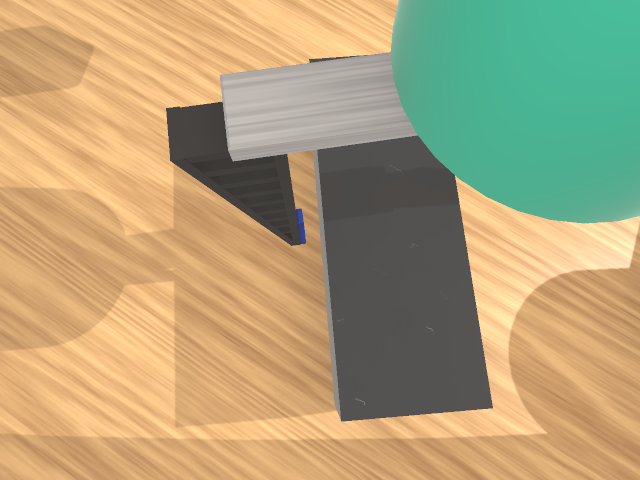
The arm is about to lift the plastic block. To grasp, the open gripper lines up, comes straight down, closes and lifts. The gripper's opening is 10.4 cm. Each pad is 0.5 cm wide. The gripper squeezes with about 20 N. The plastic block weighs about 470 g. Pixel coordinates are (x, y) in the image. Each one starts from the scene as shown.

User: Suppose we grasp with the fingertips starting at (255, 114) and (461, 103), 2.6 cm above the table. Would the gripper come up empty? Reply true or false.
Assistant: true

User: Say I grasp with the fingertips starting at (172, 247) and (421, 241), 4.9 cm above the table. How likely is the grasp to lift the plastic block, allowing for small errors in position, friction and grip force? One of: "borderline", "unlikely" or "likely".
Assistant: unlikely

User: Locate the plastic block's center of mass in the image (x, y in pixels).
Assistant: (380, 242)

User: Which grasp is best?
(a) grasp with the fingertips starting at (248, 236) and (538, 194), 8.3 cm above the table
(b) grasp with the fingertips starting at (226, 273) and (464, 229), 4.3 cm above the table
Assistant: (b)

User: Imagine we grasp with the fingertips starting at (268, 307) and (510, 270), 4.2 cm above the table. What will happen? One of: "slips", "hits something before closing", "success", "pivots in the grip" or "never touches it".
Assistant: success

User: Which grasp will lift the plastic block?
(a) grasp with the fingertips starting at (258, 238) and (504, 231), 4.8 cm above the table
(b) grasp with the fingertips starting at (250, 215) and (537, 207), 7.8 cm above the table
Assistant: (a)
